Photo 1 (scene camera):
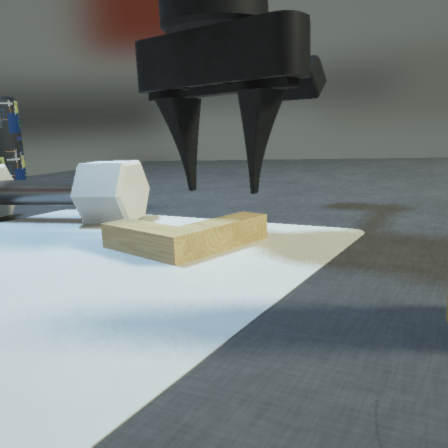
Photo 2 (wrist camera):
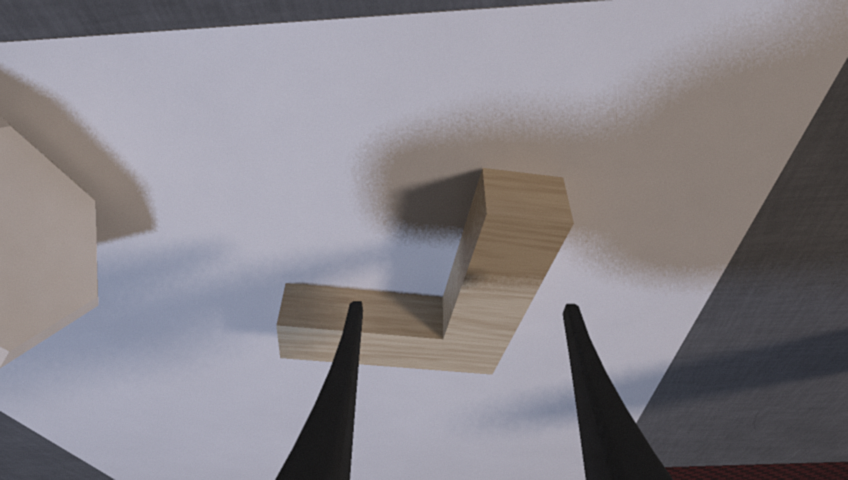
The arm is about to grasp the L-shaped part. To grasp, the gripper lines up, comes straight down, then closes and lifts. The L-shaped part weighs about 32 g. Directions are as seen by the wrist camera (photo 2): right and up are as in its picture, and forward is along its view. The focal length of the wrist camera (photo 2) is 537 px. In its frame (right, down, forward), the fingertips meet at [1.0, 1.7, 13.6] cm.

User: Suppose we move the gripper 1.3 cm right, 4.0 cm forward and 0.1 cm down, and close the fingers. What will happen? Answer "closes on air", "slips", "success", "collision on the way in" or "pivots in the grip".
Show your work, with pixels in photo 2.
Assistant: Open fingertips: [416, 293] and [571, 295]
Their height above the table: 0.8 cm
Way in: clear.
The fingers overlap it by 0.9 cm from their tips.
Width at the pads: 2.3 cm
Once gripped, the pads press on it about 10° from head-on.
Weight: about 32 g
Center of mass: [435, 304], 1.7 cm horizontally from the middle of where it's gripped
The pads can hold that.
Answer: success
